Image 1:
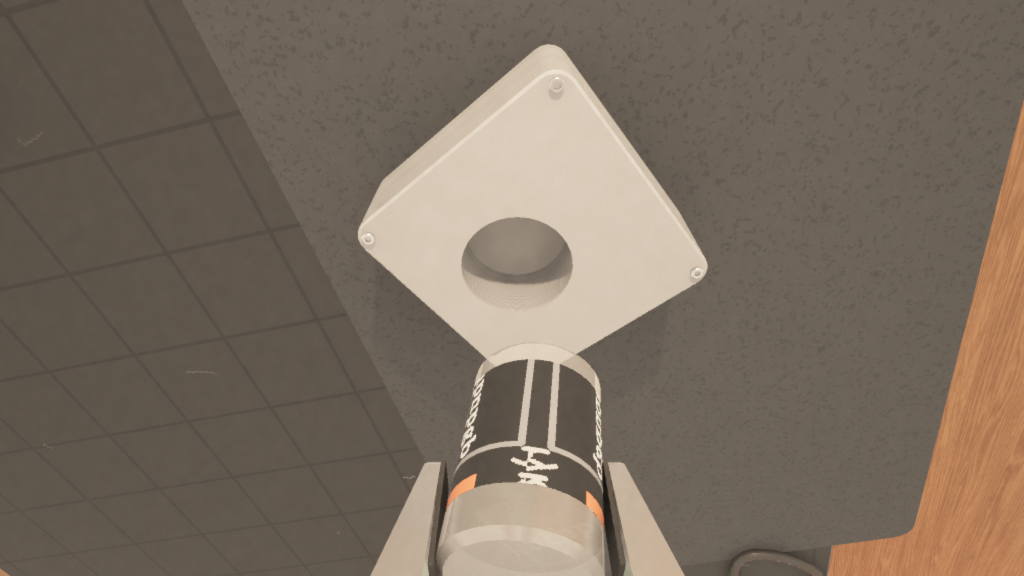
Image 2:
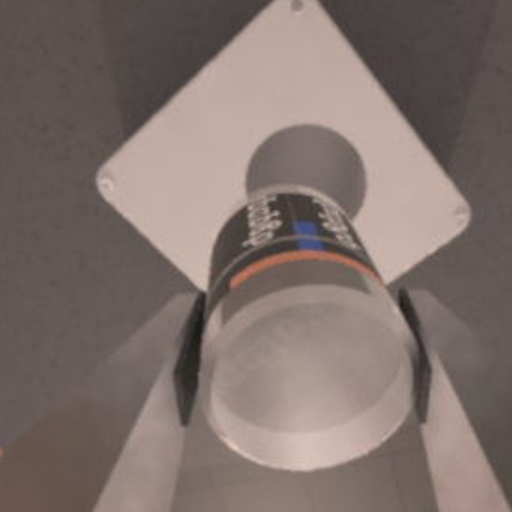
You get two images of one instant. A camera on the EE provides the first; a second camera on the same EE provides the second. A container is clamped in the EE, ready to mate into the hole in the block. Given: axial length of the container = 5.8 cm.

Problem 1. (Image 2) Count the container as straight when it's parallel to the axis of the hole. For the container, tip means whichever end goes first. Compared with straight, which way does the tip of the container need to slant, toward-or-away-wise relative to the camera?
Toward the camera

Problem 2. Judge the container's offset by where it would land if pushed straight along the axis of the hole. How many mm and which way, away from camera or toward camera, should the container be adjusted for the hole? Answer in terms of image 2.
2.2 mm away from the camera.

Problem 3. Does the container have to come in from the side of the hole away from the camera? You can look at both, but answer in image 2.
No

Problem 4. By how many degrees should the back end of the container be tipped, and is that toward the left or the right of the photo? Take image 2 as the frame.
6°, toward the left.

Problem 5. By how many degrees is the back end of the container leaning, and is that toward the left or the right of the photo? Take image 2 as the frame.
6°, toward the right.

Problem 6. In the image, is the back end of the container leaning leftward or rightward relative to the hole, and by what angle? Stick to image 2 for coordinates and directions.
Rightward, 6°

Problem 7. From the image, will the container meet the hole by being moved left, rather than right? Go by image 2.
No

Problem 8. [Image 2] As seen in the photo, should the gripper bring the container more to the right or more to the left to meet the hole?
It should bring it more to the right.

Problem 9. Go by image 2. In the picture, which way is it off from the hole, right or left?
left
